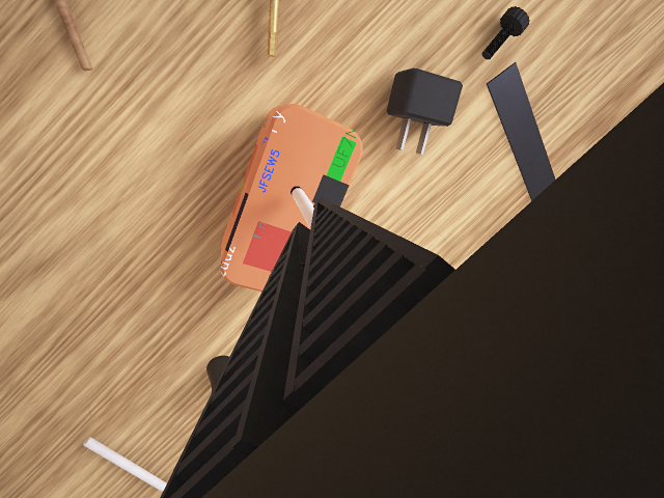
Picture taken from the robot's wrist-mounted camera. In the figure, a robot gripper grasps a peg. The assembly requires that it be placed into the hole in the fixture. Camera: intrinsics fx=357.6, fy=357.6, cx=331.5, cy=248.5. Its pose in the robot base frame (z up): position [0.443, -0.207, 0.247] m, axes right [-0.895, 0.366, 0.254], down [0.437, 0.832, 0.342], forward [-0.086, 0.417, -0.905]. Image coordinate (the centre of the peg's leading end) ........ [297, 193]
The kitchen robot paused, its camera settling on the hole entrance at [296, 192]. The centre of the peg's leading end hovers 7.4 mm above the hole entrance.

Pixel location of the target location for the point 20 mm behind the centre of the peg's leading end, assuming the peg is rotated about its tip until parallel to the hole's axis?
[306, 203]
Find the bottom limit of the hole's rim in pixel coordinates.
[296, 198]
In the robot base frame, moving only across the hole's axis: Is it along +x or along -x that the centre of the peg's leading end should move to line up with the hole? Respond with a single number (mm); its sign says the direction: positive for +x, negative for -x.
0
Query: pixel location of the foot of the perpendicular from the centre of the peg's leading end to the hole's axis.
[299, 195]
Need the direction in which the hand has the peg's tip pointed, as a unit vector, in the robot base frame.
[-0.03, -0.02, -1.00]
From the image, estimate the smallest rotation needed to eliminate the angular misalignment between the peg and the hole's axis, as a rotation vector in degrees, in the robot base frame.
[1, -2, 0]
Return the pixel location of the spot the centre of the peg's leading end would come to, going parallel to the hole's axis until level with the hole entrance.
[295, 190]
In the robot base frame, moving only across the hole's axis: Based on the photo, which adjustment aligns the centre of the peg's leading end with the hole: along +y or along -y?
+y
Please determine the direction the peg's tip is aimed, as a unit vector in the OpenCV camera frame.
[-0.23, -0.37, 0.90]
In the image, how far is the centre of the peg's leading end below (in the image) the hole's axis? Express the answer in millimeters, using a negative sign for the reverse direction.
-1
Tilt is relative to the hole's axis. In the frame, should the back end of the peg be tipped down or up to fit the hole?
up
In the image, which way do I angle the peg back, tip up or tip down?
Tip down
